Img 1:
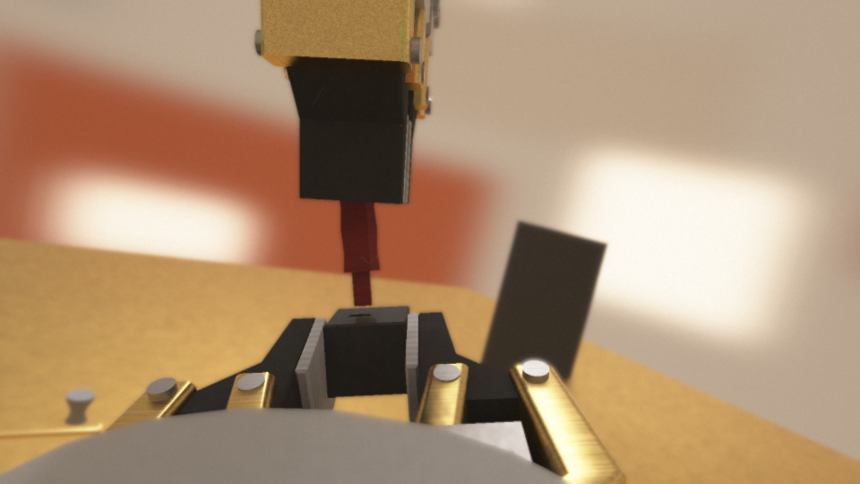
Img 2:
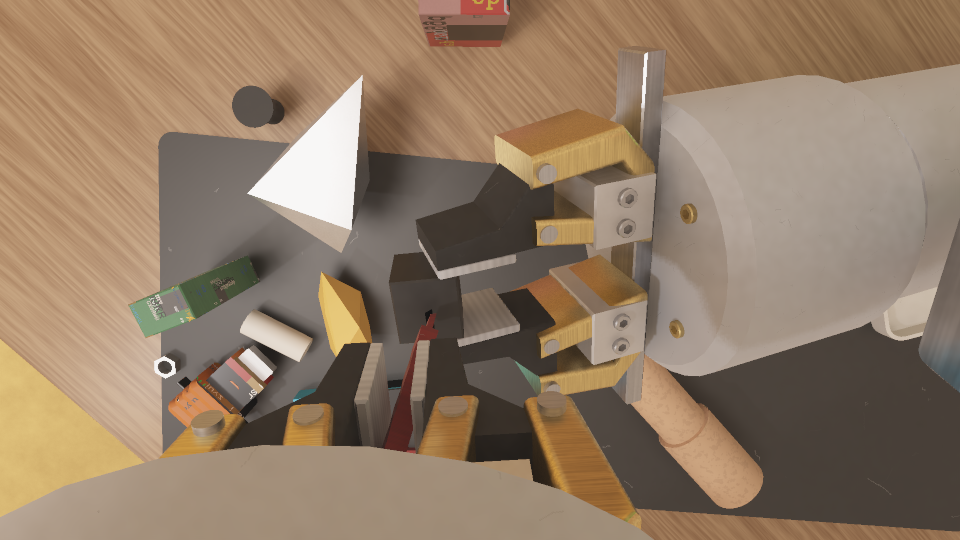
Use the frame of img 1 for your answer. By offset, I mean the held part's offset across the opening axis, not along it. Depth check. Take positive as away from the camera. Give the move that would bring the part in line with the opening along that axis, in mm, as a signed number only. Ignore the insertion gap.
+0.7

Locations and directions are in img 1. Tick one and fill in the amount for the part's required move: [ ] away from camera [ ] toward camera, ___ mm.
Away from camera, 0.7 mm

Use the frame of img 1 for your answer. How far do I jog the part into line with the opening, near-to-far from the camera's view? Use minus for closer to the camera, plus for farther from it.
+0.7 mm

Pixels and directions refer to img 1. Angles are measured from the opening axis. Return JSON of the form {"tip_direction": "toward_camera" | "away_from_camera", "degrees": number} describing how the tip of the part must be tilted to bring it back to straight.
{"tip_direction": "away_from_camera", "degrees": 8}

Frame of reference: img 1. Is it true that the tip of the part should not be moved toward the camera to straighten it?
Yes

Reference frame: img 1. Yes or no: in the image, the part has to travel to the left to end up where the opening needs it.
Yes

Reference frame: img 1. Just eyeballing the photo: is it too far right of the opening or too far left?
It's too far right.
